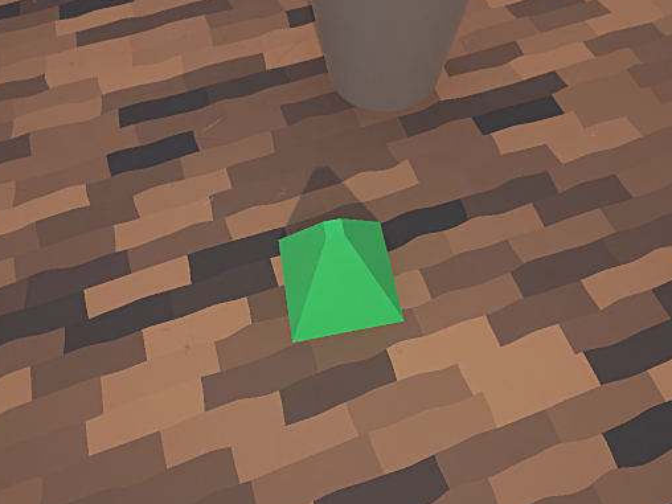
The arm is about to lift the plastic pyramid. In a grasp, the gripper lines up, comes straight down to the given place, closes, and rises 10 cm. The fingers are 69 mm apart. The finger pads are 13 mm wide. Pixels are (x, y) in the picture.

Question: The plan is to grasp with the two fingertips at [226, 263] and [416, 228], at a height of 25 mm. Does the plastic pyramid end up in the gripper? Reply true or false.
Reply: true
